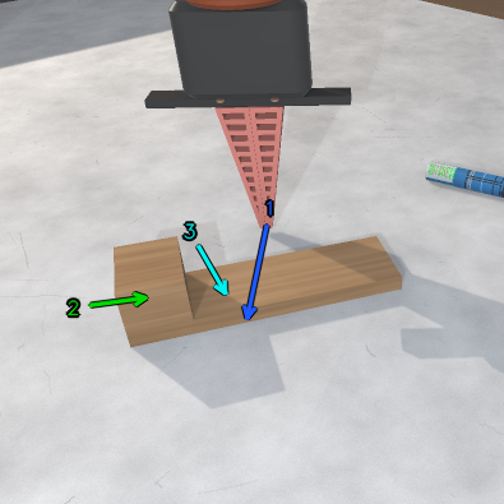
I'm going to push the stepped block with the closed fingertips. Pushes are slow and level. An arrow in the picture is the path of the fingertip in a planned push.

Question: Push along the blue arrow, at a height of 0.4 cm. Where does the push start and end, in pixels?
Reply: From (266, 226) to (247, 317)

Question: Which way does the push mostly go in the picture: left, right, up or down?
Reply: down

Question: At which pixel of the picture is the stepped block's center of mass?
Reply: (224, 285)

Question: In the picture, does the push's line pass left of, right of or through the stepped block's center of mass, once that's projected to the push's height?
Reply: Right of it

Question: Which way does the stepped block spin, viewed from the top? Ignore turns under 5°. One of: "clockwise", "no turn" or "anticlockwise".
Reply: clockwise
